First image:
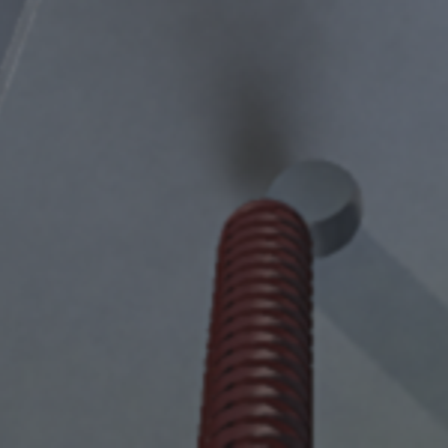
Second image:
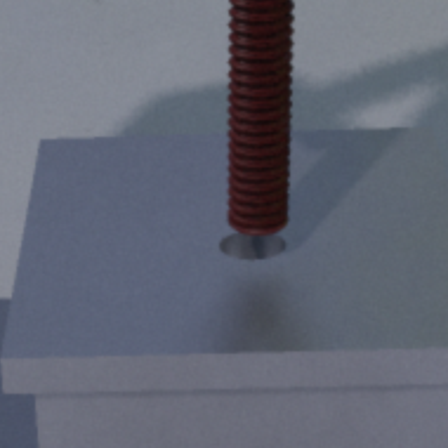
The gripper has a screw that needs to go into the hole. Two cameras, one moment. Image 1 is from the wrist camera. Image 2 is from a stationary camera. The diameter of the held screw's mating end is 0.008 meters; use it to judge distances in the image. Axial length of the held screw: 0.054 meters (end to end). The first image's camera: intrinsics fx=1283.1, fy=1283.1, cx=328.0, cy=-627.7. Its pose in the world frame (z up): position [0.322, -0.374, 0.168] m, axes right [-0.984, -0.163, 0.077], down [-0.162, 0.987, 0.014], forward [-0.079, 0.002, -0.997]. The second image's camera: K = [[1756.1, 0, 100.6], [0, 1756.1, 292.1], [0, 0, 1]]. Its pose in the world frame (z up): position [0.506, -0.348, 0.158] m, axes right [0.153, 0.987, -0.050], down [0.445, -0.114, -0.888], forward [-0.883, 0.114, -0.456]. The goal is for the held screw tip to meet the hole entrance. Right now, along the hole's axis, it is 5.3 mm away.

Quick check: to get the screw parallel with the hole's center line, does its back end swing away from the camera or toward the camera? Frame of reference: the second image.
away
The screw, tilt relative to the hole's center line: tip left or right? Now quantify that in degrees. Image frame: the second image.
left, 1°
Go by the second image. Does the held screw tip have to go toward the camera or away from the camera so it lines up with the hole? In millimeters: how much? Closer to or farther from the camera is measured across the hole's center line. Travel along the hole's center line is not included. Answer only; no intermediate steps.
away, 4 mm
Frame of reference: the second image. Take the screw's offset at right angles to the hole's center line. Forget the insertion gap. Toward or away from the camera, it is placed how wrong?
Too much toward the camera
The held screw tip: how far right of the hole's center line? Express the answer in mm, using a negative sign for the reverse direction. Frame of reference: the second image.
1
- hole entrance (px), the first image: (313, 209)
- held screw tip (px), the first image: (265, 242)
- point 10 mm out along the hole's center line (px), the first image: (321, 292)
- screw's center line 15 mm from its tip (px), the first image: (258, 387)
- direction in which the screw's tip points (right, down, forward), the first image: [-0.01, -0.01, 1.00]
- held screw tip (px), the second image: (257, 222)
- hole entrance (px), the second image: (252, 245)
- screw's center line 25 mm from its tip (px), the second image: (260, 39)
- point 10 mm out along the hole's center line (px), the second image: (251, 175)
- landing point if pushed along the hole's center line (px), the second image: (258, 260)
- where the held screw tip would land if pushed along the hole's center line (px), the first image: (263, 200)
